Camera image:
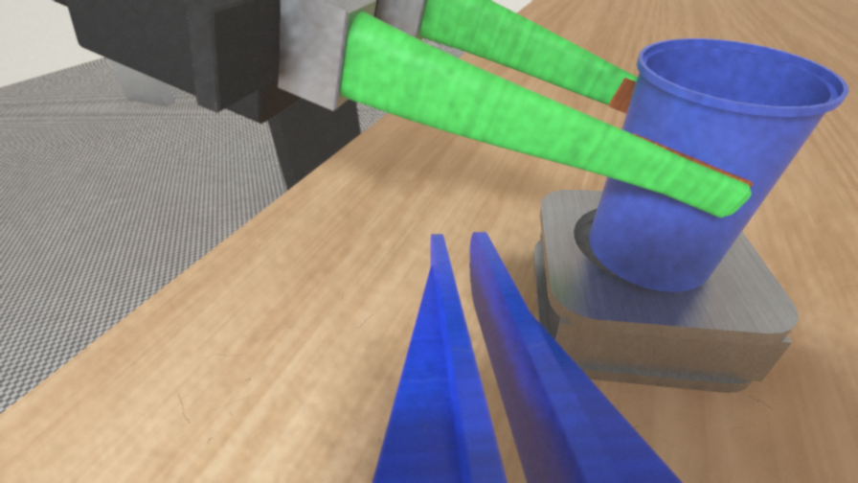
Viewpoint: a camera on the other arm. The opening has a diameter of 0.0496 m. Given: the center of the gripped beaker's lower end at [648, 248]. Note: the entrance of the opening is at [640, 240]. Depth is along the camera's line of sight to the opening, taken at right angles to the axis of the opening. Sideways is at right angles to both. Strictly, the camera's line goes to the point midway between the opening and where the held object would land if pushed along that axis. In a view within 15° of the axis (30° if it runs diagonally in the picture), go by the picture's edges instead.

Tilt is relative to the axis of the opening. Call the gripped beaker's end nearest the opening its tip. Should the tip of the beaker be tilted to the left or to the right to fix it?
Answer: The tip should be tilted to the right.

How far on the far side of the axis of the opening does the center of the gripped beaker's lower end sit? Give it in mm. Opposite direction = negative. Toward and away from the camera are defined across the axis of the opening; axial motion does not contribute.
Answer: -5.7

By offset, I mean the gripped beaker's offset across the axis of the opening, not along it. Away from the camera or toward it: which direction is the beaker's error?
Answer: Toward the camera.

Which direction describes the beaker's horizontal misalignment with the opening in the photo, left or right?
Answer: Right

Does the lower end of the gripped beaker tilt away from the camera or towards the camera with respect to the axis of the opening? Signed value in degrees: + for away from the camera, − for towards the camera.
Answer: 2.4

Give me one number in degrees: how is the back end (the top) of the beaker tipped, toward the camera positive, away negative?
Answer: +2.4°
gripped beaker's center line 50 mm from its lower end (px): [709, 122]
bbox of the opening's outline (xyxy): [573, 205, 714, 286]
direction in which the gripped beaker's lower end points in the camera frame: [0.00, 0.74, 0.68]
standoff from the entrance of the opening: 1.9 mm
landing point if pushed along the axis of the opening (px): [647, 251]
